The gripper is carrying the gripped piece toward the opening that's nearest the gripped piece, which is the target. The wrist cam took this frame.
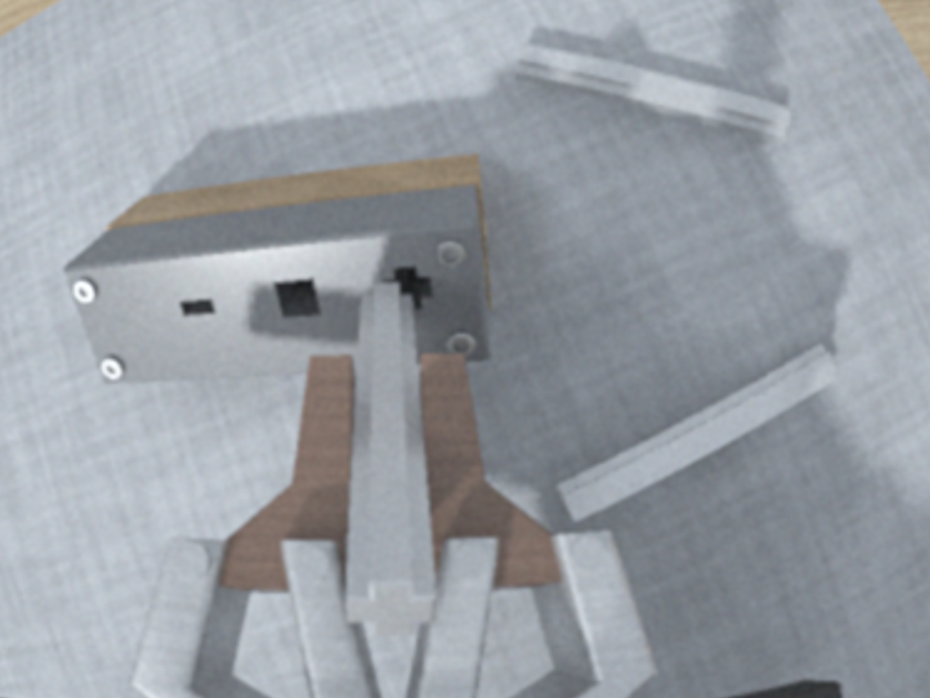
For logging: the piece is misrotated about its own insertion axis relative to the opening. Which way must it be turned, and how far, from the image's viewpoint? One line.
counterclockwise 8 degrees
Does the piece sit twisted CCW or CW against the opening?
It sits twisted 8° CW.
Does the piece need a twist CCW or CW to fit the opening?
It needs an 8° twist CCW.
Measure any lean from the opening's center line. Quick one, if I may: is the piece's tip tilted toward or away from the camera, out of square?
Away
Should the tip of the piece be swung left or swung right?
It should be swung right.
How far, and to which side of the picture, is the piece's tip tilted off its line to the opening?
7° to the left
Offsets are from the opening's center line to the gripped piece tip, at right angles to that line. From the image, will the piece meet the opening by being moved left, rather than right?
No
